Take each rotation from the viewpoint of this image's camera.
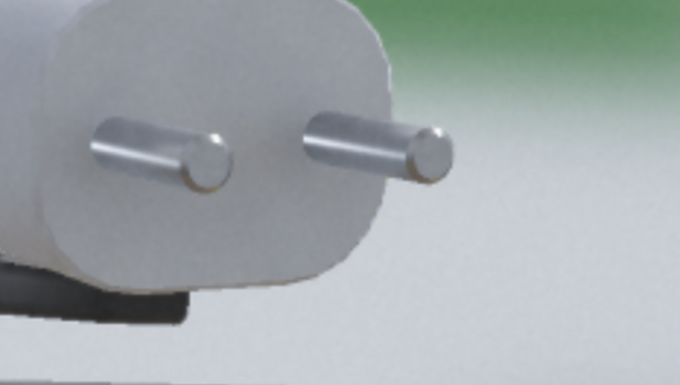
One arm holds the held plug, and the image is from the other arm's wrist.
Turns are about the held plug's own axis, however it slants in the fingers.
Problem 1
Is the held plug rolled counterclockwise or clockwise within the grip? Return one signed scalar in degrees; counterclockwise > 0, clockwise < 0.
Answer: 5
